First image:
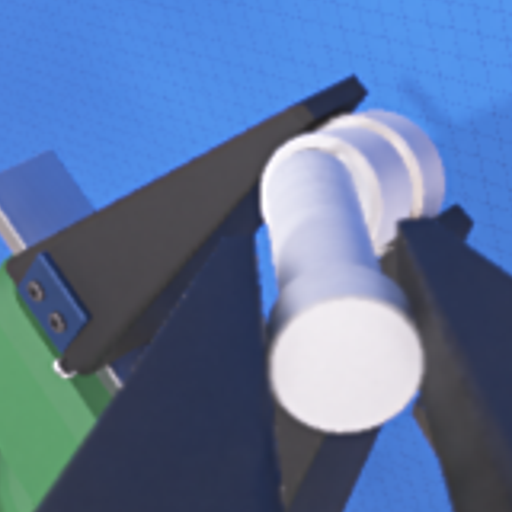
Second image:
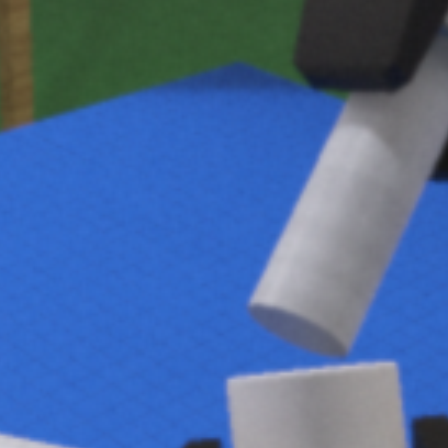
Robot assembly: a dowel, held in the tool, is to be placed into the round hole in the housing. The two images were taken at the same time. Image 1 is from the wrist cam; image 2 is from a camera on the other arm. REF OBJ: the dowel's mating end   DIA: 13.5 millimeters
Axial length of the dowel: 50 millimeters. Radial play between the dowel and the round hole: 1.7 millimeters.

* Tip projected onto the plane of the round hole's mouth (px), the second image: (301, 371)
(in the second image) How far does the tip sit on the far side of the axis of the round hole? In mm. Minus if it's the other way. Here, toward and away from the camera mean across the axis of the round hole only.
2
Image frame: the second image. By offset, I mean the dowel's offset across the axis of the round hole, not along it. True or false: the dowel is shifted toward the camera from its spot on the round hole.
False
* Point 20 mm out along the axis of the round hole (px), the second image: (293, 206)
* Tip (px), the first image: (310, 191)
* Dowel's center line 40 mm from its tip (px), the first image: (338, 323)
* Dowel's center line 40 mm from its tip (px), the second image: (422, 64)
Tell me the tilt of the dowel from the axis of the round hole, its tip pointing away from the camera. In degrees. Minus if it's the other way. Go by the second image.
-15.7
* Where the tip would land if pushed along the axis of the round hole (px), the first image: (324, 187)
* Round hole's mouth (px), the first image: (319, 201)
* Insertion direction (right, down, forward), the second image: [0.10, 0.99, -0.09]
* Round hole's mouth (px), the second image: (311, 370)
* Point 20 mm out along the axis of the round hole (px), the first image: (258, 223)
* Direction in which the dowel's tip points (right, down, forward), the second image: [-0.42, 0.86, -0.28]
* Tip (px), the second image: (297, 331)
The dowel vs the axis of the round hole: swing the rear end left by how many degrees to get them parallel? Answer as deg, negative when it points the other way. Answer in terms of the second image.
30.0
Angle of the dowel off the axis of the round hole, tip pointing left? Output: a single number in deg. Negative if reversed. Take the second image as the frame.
30.0
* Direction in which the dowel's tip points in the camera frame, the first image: [-0.03, -0.33, 0.94]
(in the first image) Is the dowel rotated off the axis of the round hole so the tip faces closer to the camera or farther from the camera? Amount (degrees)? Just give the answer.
Farther, 24.1°
